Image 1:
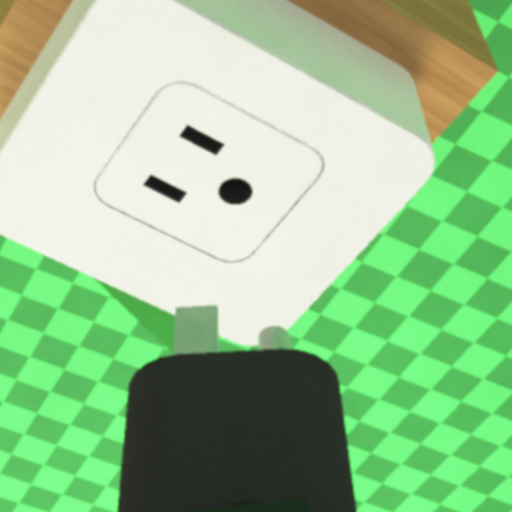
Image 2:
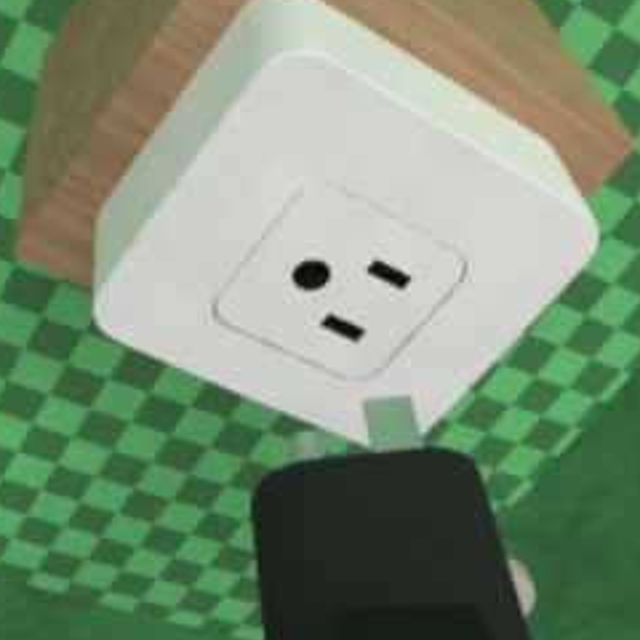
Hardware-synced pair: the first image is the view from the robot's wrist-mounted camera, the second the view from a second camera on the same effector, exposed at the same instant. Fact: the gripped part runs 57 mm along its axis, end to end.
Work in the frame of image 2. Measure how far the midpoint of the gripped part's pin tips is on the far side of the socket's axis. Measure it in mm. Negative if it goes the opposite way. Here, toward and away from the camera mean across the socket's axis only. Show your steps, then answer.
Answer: Image 2: tip at (347, 436), socket at (340, 289)
Image 1: tip at (234, 336), socket at (207, 177)
Let g be the gap along the axis, d the offset away from image 2's camera, and s the offset to the right in image 2
s ≈ -4.0 mm
In image 2 it looks 19.6 mm out along the axis: 0.63 g + 0.78 d + 0.01 s = 19.6
In image 1 it looks 23.8 mm out along the axis: 0.6 g - 0.77 d + 0.23 s = 23.8
Solving: g = 36.1 mm, d = -4.0 mm
Final answer: -4.0

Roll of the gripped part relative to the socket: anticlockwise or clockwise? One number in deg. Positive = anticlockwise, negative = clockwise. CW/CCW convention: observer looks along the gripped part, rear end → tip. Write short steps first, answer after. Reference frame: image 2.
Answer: Across its tip, its midline runs from (287, 442) to (407, 430)
Matched to the socket, that would run from (298, 415) to (394, 455)
So it's rolled about 37° anticlockwise
Final answer: 37

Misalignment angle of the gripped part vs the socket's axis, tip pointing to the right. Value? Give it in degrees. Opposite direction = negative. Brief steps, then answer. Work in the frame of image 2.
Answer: Tip at (347, 436)
20 mm back along its center line: (370, 550)
If it were straight, that would be at (373, 549)
The difference has a component of 3.3 px to the left
At about 8.13 px/mm, that's 3.3 / 8.13 = 0.4 mm
Its rear end leans asin(0.4 / 20) = 1° that way, so its tip points to the right
Final answer: 1

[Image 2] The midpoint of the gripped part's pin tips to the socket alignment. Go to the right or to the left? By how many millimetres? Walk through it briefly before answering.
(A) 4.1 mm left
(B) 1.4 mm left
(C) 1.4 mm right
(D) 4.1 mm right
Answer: Tip at (347, 436), socket at (340, 289)
Gap along the axis ≈ 36.0 mm
Pushed straight in, it lands at (312, 277)
Its miss has a component of 25.2 px to the left
Scale that way ≈ 6.22 px/mm
Offset = 25.2 / 6.22 = 4.1 mm
Final answer: D

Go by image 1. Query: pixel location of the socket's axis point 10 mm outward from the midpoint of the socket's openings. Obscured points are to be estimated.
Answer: (206, 212)

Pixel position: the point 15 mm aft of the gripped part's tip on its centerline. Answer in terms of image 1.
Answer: (236, 415)

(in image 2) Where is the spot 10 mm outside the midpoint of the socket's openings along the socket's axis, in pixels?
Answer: (350, 328)

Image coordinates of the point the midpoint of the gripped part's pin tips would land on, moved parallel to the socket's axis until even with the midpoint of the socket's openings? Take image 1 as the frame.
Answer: (234, 189)
